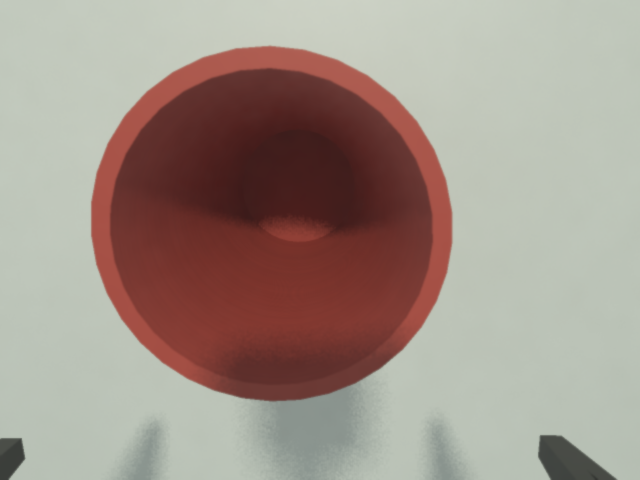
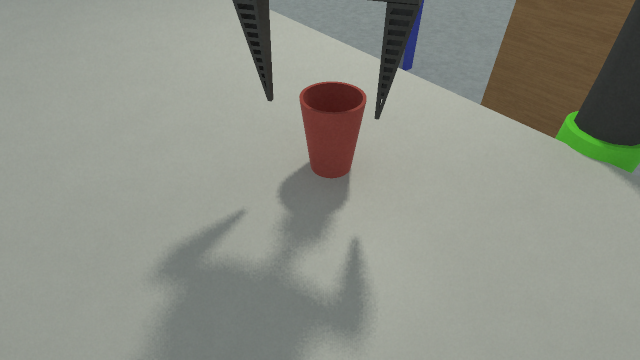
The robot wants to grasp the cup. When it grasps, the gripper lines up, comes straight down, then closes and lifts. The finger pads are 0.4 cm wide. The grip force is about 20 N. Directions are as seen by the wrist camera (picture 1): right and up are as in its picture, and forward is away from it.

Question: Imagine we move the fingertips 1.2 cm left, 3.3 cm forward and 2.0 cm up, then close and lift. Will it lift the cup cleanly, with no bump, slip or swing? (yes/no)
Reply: no
